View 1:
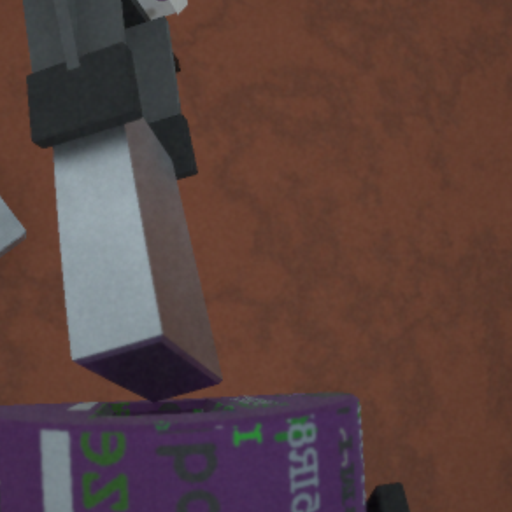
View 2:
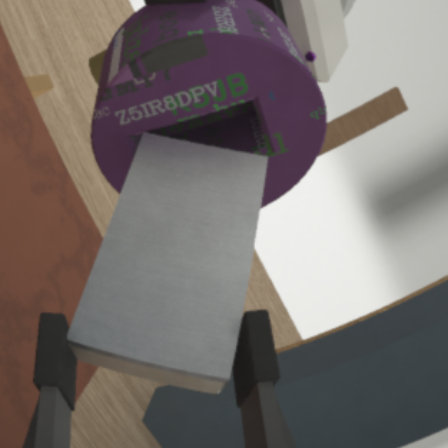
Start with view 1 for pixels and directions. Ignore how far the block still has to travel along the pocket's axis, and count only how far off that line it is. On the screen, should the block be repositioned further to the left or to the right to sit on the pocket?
It should be repositioned further to the right.
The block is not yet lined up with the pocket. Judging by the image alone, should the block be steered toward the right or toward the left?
Toward the right
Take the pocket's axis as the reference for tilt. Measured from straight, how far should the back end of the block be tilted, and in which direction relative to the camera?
19°, toward the camera
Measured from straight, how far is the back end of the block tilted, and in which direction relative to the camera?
19°, away from the camera
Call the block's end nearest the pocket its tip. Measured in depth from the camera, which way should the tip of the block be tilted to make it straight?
Away from the camera
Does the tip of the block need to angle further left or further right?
Further left
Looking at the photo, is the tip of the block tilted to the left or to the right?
To the right.
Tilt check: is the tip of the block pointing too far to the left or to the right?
right
